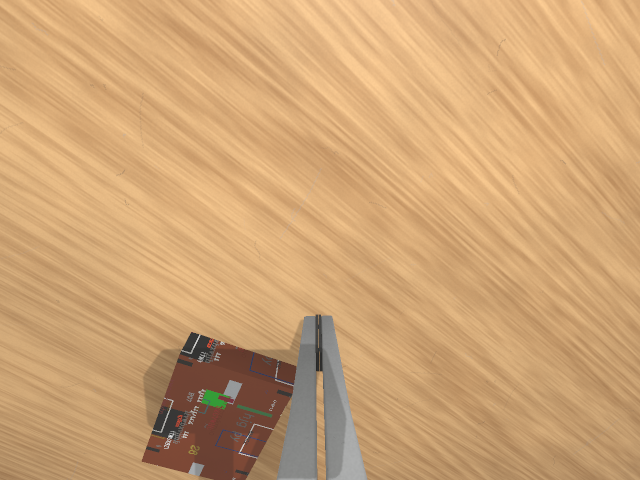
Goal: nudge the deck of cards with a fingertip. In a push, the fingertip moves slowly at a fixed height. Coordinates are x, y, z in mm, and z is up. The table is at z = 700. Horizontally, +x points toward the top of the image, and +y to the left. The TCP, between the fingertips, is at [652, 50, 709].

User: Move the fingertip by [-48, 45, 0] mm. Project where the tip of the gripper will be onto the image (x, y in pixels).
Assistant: [236, 396]

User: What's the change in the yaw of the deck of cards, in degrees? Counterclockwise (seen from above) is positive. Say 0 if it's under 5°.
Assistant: 0
